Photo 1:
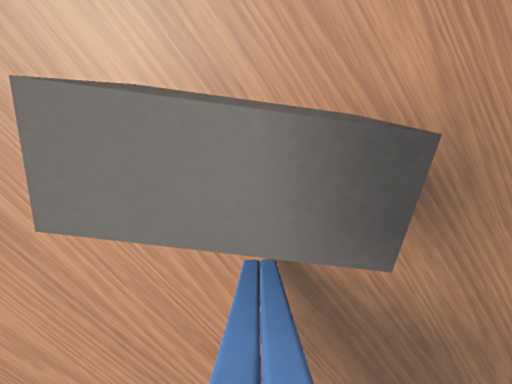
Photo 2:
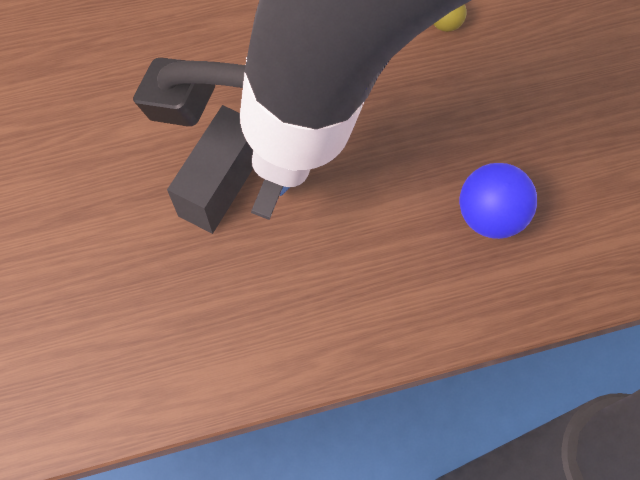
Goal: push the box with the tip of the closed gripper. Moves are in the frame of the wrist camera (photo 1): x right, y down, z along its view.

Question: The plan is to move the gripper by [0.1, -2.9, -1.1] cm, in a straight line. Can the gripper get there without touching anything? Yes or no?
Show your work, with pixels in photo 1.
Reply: Path of the gripper's tip: [259, 267] to [262, 192]
Height above the table: 1.4 cm to 1.4 cm
After 2.4 cm, a finger hits the box at [300, 260].
Answer: No
